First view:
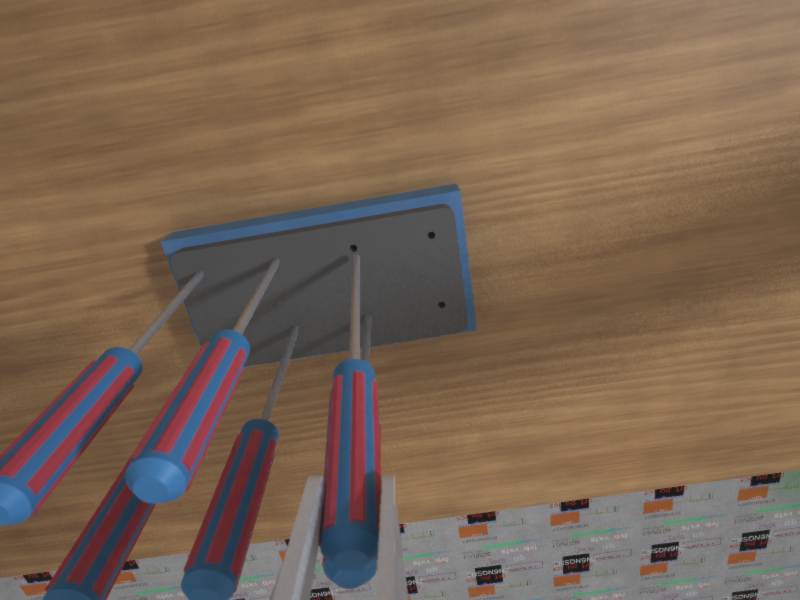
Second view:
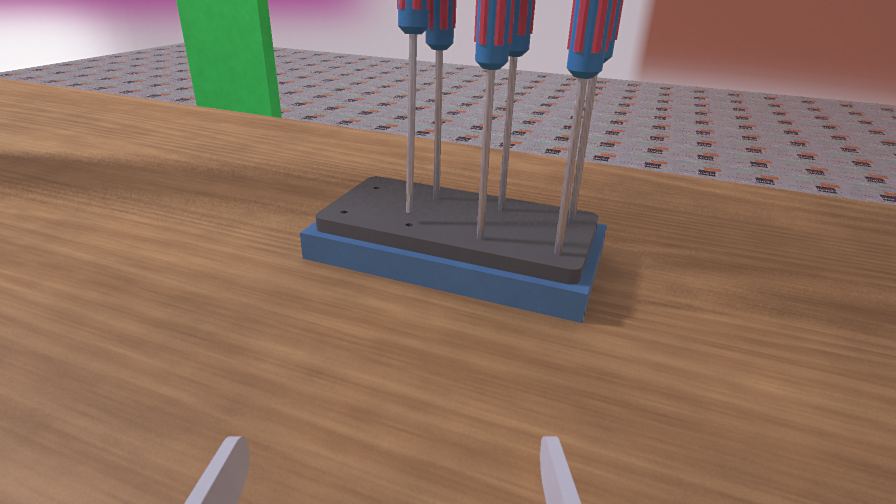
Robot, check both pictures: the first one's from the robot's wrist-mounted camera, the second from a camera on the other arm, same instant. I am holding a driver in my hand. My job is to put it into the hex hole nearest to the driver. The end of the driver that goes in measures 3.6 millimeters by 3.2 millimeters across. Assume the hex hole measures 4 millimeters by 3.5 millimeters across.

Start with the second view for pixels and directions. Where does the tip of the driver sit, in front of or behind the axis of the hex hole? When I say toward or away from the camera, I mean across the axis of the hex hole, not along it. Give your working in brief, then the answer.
The second view: tip at (409, 212), hex hole at (409, 224)
The first view: tip at (356, 257), hex hole at (353, 248)
Let g be the gap along the axis, d the offset away from the second view's camera, and s the offset to the right in the second view
s ≈ 0.1 mm
In the second view it looks 6.3 mm out along the axis: 0.9 g + 0.44 d = 6.3
In the first view it looks 2.0 mm across the axis (right is positive): 0.72 d - 0.7 s = 2.0
Solving: g = 5.6 mm, d = 2.9 mm
Answer: behind
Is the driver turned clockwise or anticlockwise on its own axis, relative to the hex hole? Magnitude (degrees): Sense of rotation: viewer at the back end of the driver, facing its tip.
Can't tell exactly from this view: somewhere between 26 degrees clockwise and 6 degrees anticlockwise. A closer look or another angle would help.
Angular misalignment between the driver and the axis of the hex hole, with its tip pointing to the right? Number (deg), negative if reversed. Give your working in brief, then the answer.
Tip at (409, 212)
50 mm back along its center line: (411, 111)
If it were straight, that would be at (408, 113)
The difference has a component of 3.0 px to the right
At about 2.14 px/mm, that's 3.0 / 2.14 = 1.4 mm
Its back end leans asin(1.4 / 50) = 2° that way, so its tip points to the left
Answer: -2
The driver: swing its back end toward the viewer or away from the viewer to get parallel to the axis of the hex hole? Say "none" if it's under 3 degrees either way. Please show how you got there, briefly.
If it were straight, the driver would be seen about 65° from end-on
It's seen about 72° from end-on
Its back end leans 72 - 65 = 7° away from the viewer, so its tip points toward the viewer
Answer: toward
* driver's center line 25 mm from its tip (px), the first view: (355, 283)
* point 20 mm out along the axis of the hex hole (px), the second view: (408, 188)
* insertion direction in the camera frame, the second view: [-0.02, 0.88, 0.48]
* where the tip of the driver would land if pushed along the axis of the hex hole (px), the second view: (409, 222)
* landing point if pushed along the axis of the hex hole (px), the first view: (356, 253)
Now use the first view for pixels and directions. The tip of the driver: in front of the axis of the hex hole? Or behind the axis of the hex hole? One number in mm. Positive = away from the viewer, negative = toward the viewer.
2.1
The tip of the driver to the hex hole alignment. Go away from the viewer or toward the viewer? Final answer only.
toward
